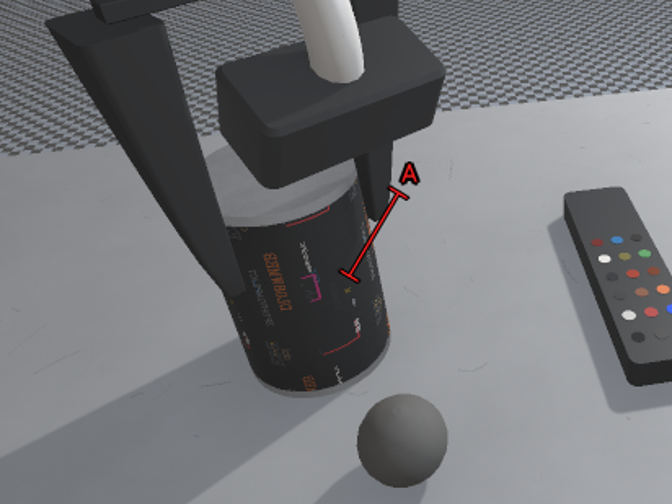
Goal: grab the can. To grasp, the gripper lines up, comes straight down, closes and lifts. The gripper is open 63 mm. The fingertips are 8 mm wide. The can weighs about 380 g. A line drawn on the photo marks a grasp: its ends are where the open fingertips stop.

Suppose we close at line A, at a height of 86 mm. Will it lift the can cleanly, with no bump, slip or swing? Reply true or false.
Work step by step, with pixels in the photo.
Open fingertips: [349, 275] and [398, 192]
Way in: clear.
Between the pads: nothing. They close 6 mm to the side of it.
Answer: false
